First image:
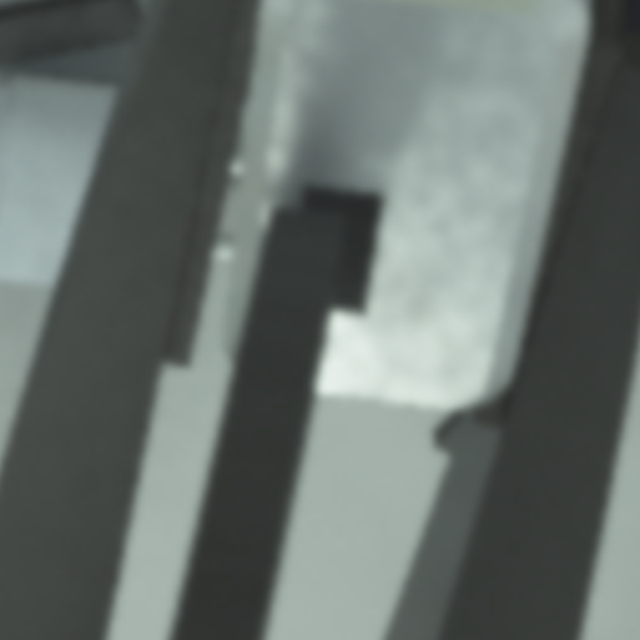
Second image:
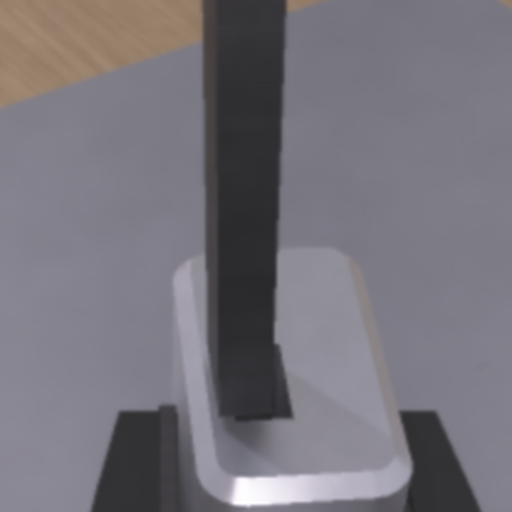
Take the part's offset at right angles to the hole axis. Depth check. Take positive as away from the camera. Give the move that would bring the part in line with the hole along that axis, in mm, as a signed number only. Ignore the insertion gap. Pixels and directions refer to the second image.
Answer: +1.0

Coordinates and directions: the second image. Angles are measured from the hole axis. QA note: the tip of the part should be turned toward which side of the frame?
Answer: Left

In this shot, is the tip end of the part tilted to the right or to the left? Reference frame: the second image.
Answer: It's tilted to the right.

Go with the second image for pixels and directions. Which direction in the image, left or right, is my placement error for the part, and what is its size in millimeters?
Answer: Left, 1.8 mm
